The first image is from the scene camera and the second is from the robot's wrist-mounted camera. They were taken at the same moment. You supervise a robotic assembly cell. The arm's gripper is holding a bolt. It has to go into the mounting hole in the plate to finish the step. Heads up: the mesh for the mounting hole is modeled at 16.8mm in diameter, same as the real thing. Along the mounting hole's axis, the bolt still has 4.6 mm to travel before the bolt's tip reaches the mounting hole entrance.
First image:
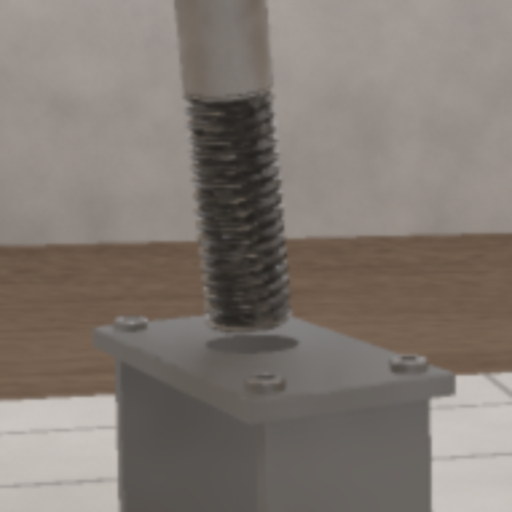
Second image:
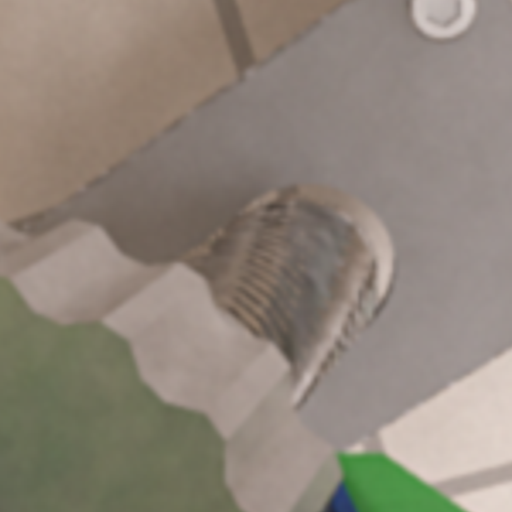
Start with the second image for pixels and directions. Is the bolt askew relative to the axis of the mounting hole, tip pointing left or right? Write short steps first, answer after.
Tip at [299, 274]
50 mm back along its center line: [141, 425]
If it were straight, that would be at [282, 453]
The difference has a component of 143.0 px left
At about 14.43 px/mm, that's 143.0 / 14.43 = 9.9 mm
Its back end leans asin(9.9 / 50) = 11° that way, so its tip points right
Answer: Right
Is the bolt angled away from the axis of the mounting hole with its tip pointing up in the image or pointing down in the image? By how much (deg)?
1° down
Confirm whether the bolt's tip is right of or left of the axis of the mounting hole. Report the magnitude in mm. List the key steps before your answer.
Tip at [299, 274], mounting hole at [307, 267]
Gap along the axis ≈ 4.6 mm
Pushed straight in, it lands at [300, 262]
Its miss has a component of 6.7 px left
Scale that way ≈ 10.32 px/mm
Offset = 6.7 / 10.32 = 0.6 mm
Answer: 0.6 mm left
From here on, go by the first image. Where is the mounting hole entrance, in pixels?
[252, 343]
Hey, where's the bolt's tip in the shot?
[248, 318]
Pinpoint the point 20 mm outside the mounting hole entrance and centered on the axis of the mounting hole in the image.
[250, 232]
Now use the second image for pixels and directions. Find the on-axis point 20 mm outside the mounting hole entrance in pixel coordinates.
[302, 323]
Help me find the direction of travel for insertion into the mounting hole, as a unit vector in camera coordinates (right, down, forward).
[0.19, -0.26, 0.95]
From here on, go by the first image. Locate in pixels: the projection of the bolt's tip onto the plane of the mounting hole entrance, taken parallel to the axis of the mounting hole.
[249, 344]
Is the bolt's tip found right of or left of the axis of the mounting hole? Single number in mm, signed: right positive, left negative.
-0.6
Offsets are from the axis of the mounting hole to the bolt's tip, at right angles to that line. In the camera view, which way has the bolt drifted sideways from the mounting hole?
To the left
